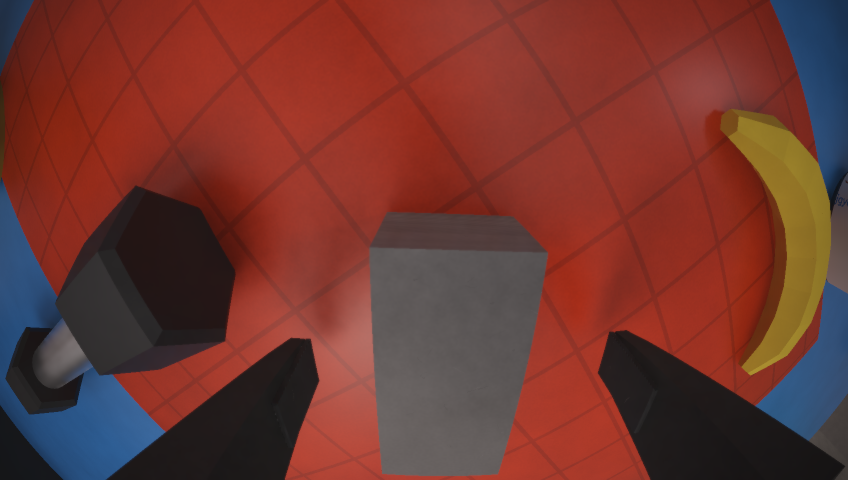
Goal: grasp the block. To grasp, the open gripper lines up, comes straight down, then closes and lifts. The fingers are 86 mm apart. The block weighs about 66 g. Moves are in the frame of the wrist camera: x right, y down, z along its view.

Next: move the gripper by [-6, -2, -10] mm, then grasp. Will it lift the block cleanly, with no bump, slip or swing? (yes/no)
yes

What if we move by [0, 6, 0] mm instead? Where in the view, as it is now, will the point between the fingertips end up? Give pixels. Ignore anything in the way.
[464, 383]

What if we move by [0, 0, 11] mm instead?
[460, 350]

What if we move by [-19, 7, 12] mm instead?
[399, 369]
